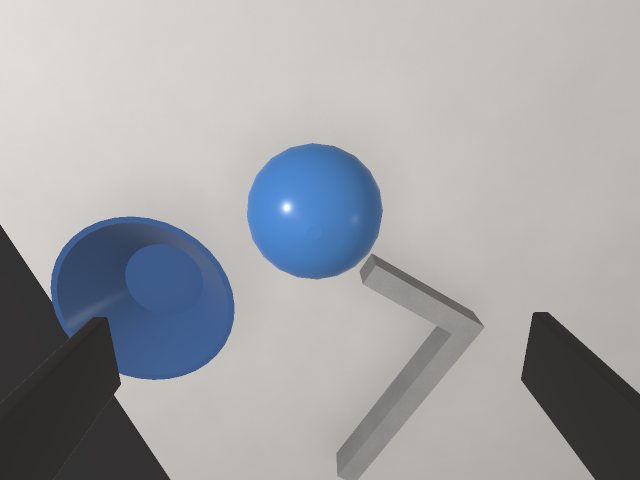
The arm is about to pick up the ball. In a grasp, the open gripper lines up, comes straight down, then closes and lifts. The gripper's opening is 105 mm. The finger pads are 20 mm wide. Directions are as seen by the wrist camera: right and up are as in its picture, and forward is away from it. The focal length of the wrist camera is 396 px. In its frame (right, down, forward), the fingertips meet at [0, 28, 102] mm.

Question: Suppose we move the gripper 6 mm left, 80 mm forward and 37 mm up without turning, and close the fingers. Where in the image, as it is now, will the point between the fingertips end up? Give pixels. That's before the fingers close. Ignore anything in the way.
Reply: [307, 220]

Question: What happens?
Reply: It slips out as the fingers close.

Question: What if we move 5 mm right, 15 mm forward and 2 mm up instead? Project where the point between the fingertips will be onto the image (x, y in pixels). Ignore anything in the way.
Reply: [338, 327]

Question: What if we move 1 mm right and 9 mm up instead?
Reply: [322, 312]

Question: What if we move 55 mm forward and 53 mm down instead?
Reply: [320, 442]

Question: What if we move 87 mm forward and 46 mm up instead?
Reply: [320, 200]

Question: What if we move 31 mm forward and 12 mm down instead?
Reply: [319, 358]

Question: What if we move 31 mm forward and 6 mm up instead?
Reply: [320, 304]

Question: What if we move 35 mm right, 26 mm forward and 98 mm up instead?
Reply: [429, 22]

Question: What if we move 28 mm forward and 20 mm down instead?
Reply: [320, 386]
